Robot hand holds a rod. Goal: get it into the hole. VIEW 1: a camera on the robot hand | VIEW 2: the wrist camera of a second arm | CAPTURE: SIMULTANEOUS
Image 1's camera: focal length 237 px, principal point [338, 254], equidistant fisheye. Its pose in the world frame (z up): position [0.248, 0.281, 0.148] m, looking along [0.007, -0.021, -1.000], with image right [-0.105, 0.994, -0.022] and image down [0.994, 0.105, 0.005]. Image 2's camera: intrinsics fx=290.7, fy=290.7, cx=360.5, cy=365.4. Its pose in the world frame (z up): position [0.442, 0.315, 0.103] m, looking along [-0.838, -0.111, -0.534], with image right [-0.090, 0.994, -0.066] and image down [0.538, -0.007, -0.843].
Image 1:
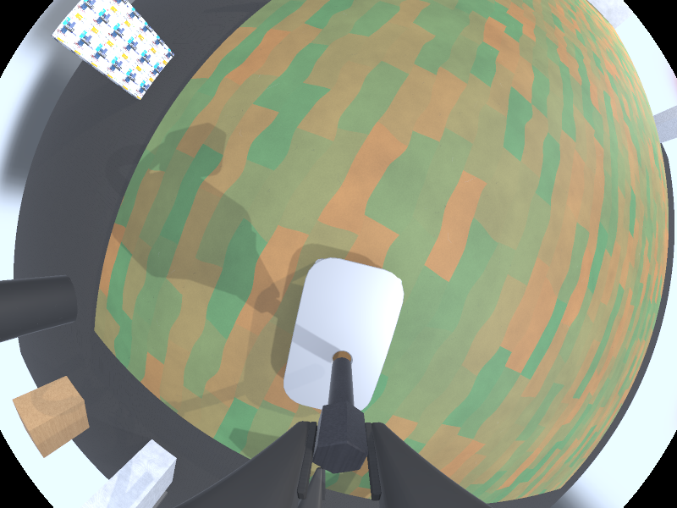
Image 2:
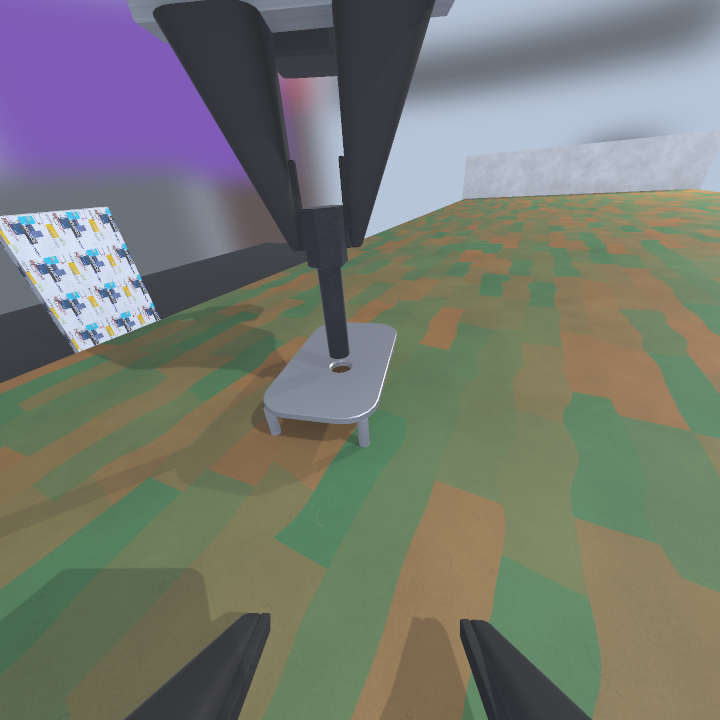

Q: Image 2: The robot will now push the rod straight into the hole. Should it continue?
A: Yes. It's lined up and straight, so slide it straight in.
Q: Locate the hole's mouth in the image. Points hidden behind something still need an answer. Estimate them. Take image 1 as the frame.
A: [341, 360]
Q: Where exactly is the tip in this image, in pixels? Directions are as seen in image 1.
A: [341, 365]
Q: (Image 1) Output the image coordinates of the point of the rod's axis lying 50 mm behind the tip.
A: [340, 424]
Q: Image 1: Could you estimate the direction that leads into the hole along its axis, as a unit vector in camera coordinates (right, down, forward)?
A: [0.02, -0.01, 1.00]
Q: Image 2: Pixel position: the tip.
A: [339, 353]
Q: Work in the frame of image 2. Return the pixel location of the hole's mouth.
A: [340, 366]
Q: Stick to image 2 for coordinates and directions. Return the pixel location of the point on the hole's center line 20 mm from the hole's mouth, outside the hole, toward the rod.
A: [336, 333]
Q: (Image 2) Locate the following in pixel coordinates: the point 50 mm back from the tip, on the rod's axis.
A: [327, 254]
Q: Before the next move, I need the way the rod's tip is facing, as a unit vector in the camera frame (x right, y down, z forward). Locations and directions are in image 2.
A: [0.07, 0.84, 0.53]
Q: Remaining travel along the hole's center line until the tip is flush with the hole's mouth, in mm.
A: 7.8 mm
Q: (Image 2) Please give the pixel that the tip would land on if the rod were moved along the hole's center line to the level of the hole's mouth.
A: [340, 366]
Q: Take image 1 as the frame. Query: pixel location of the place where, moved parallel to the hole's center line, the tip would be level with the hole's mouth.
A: [341, 360]
